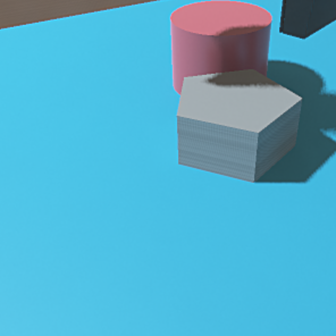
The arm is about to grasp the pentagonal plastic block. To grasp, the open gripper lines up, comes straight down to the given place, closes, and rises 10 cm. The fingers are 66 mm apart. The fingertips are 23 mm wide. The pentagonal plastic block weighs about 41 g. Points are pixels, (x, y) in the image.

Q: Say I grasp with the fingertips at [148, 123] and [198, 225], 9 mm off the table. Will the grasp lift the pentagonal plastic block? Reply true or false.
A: false
